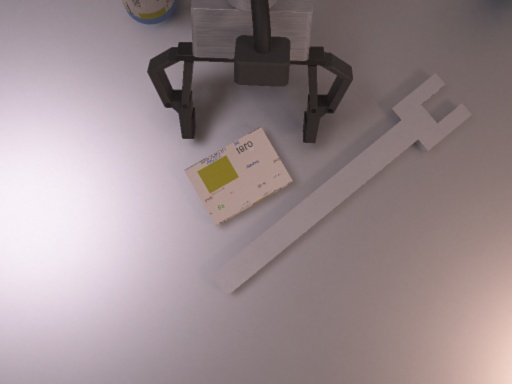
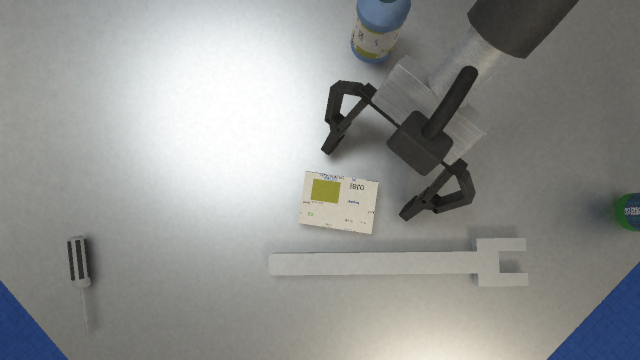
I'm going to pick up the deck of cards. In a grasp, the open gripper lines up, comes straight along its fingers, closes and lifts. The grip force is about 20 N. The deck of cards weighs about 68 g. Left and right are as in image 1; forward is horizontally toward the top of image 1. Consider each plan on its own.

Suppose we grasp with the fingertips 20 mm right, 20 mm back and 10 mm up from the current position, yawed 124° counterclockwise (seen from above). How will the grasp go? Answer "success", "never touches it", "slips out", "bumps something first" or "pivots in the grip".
never touches it

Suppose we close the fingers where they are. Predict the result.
It slips out of the fingers as they lift.

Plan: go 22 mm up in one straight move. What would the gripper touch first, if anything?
Nothing

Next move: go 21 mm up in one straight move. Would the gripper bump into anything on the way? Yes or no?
No
